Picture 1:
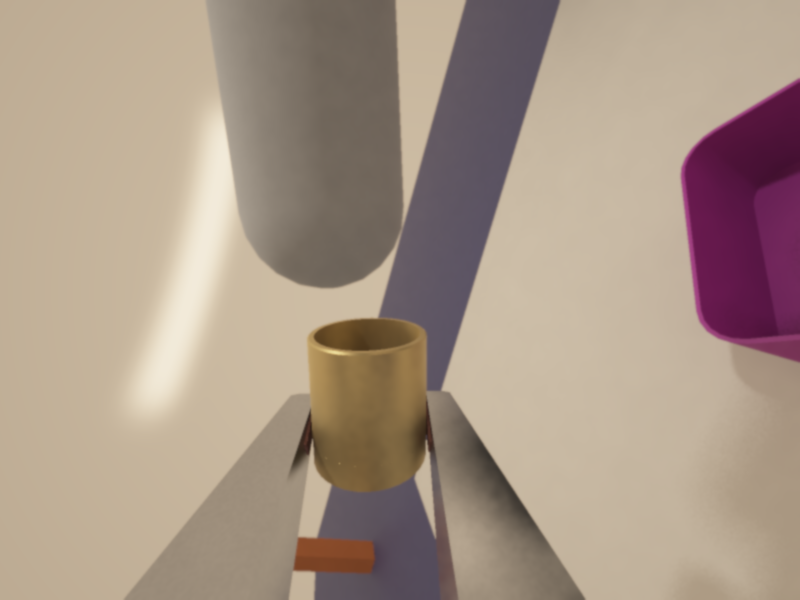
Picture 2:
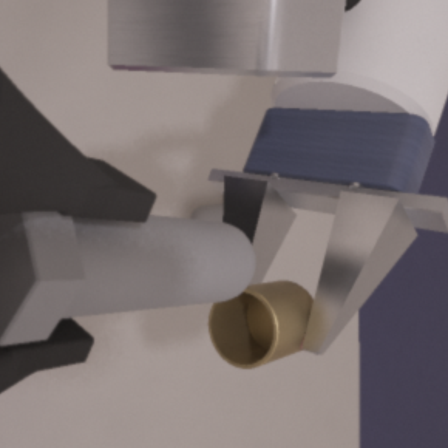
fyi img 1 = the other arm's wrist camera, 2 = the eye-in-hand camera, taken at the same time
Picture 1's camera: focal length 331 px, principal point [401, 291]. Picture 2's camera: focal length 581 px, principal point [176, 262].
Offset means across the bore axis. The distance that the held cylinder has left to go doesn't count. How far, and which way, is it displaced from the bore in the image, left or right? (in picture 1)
6.6 mm left
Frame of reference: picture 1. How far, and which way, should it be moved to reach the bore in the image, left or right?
6.6 mm right
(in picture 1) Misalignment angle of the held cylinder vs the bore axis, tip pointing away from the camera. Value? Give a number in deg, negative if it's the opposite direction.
3
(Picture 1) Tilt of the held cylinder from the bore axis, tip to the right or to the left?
Right
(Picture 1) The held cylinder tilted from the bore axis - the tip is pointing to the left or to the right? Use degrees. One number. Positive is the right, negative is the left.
3
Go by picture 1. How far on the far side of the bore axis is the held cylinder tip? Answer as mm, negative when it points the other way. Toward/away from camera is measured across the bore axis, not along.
-24.7
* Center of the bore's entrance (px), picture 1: [367, 332]
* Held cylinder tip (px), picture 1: [332, 285]
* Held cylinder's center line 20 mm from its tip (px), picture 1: [319, 153]
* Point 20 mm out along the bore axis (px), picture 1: [365, 250]
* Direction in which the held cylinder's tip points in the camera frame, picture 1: [0.04, 0.97, 0.24]
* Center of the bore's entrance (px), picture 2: [241, 328]
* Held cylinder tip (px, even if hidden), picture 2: [235, 262]
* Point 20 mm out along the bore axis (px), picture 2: [208, 336]
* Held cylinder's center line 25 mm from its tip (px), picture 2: [190, 262]
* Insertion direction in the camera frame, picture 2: [0.62, -0.05, 0.78]
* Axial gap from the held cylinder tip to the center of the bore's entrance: 15.9 mm
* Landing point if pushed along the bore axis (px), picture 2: [260, 259]
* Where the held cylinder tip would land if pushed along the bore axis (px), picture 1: [336, 376]
